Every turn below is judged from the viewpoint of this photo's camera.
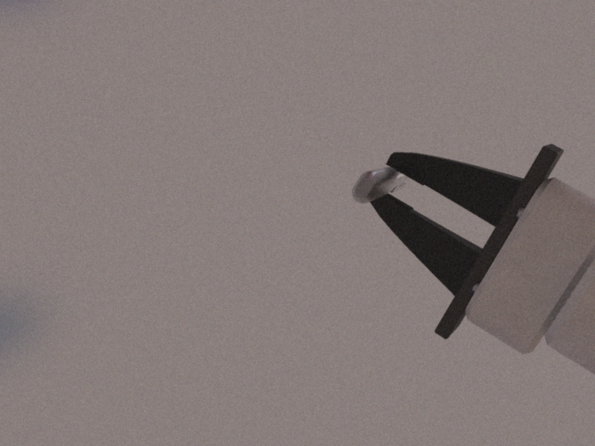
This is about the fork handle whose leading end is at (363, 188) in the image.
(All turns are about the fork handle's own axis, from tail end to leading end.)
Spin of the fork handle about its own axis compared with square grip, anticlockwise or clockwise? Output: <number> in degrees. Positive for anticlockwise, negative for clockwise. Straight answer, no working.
-6
